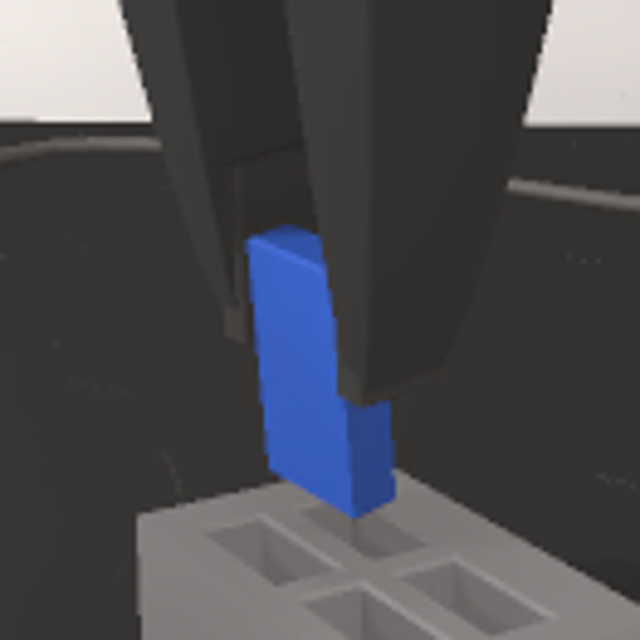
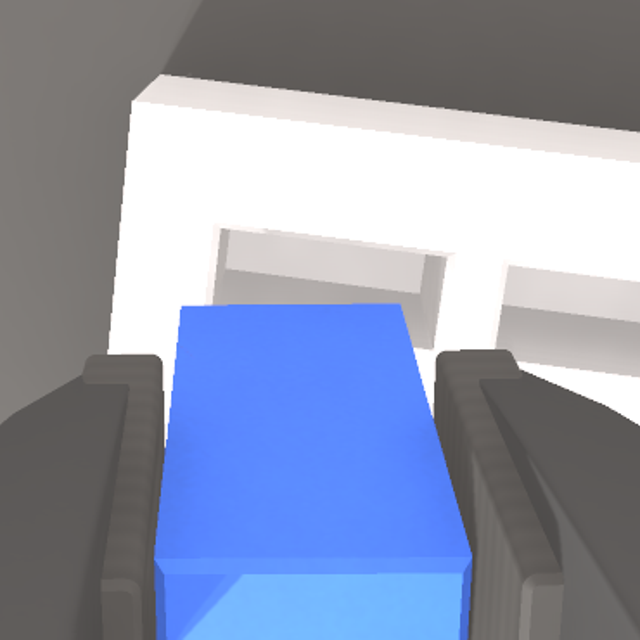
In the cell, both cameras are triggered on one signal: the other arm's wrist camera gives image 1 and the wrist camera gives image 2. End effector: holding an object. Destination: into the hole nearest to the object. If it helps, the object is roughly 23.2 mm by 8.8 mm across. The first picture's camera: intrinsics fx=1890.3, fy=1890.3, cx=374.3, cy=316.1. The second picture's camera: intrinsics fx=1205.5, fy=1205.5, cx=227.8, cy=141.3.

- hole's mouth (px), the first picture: [362, 524]
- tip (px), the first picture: [331, 487]
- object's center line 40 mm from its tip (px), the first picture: [313, 266]
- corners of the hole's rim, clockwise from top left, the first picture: [295, 507], [350, 494], [431, 543], [374, 557]
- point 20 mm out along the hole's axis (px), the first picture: [361, 411]
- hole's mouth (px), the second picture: [327, 291]
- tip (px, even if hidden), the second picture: [290, 338]
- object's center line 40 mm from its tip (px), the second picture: [310, 585]
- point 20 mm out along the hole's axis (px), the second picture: [327, 356]
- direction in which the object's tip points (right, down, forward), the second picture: [0.01, -0.31, 0.95]
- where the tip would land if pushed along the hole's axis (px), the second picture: [291, 319]
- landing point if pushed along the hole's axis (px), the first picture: [331, 522]
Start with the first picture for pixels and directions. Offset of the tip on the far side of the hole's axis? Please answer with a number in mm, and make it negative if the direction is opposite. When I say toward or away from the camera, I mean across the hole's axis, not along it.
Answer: 1.1
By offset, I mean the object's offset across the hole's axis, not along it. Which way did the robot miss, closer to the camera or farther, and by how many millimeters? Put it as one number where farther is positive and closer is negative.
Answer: +1.1 mm
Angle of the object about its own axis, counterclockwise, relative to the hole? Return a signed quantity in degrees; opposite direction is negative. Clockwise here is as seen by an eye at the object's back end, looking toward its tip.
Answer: 6.7
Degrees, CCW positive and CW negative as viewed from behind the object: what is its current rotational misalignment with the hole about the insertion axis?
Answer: 6.7°
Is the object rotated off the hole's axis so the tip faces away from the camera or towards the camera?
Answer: away
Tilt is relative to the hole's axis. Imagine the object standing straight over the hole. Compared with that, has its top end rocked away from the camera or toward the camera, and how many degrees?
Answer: Toward the camera, 7.8 degrees.
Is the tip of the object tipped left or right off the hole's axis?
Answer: right
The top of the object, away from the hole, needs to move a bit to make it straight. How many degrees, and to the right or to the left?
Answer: 3.5° to the right
